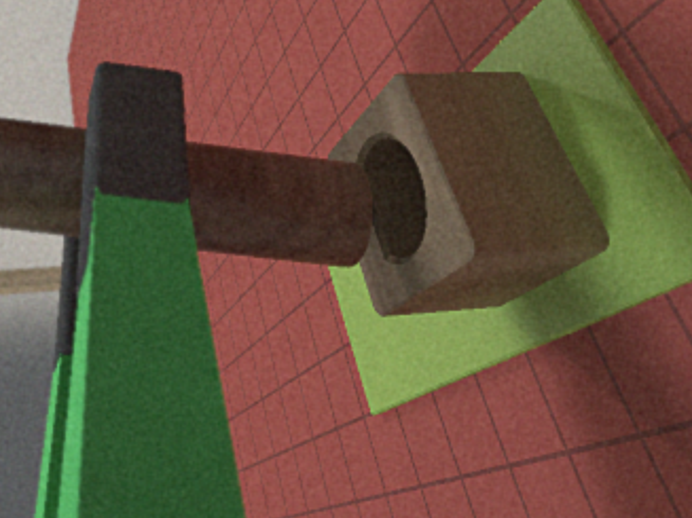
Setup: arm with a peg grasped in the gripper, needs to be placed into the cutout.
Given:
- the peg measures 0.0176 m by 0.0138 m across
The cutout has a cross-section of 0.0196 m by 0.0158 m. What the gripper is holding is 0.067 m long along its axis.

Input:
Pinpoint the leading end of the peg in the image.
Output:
[348, 214]
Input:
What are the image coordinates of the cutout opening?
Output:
[387, 197]
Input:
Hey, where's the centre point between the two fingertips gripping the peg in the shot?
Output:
[120, 135]
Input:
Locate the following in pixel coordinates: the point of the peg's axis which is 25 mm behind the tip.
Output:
[206, 197]
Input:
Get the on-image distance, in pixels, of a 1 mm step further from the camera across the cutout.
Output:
3.3
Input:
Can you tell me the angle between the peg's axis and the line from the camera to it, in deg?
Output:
65
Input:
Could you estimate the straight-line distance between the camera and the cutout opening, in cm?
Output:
13.5 cm
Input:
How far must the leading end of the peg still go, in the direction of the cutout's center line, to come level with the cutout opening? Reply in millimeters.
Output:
5 mm
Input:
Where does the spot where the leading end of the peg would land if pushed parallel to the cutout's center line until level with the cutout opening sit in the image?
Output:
[374, 212]
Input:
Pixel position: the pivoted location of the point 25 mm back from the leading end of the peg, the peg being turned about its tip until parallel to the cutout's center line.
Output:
[208, 221]
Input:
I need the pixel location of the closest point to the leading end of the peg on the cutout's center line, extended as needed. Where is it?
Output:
[360, 198]
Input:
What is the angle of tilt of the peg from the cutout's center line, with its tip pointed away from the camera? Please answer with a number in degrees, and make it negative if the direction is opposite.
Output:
-3
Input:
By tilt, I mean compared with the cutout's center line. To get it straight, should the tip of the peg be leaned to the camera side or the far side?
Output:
Lean it 3° to the far side.
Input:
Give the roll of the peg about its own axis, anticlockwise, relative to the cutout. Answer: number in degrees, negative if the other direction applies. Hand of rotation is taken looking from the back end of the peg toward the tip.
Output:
9
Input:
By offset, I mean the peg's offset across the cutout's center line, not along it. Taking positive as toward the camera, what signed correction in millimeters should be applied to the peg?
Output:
+5 mm
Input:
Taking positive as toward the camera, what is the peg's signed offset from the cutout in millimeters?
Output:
-5 mm
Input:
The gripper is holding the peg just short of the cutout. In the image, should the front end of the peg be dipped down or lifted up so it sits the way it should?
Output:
up
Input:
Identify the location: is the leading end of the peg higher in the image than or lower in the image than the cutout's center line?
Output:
lower
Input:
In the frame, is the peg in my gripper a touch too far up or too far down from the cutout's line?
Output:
down
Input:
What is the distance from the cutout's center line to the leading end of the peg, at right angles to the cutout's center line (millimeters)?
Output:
5
